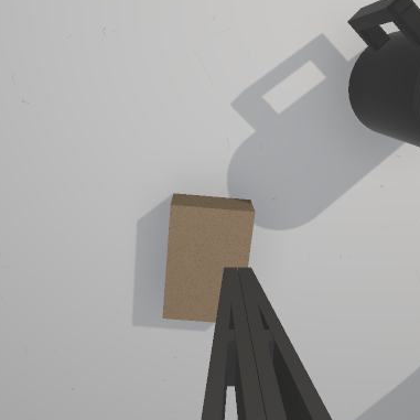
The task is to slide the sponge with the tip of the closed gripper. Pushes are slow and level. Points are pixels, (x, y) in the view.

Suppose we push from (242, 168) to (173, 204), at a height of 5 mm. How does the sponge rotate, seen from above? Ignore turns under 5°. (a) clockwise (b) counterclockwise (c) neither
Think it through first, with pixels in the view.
In the view, it goes mostly left.
The center of mass is at (206, 258). Projected to the push's height, it's at (206, 253).
The push's line passes above the center of mass.
Pushing left, above the center of mass, turns it counterclockwise.
Answer: b
